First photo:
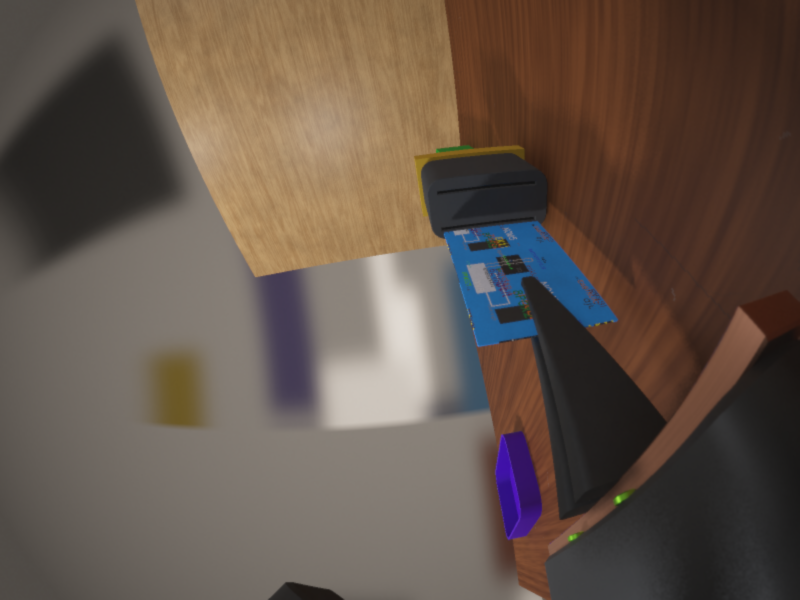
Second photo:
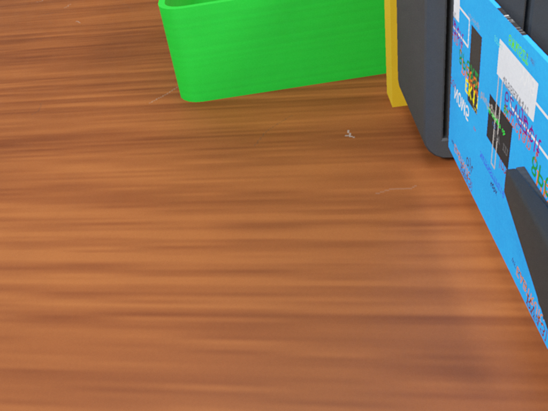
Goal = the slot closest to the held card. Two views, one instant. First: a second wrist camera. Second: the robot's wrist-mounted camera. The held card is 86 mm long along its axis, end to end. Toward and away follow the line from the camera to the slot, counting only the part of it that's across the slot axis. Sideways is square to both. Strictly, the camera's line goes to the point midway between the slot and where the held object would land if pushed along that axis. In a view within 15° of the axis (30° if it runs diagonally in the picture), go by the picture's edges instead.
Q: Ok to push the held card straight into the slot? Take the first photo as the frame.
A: Yes. It's lined up and straight, so guide it straight in.
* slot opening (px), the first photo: (490, 223)
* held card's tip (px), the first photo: (492, 226)
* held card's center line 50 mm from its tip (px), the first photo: (522, 275)
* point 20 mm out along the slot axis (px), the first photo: (499, 238)
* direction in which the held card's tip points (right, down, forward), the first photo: [-0.02, -0.60, 0.80]
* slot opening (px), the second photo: (448, 56)
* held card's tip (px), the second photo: (453, 63)
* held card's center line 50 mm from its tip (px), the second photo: (514, 159)
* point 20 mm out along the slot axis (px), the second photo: (467, 87)
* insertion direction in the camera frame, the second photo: [-0.03, -0.59, 0.81]
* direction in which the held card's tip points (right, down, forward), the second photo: [-0.03, -0.59, 0.80]
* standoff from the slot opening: 5 mm
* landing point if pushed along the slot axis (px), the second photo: (448, 55)
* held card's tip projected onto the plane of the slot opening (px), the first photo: (489, 223)
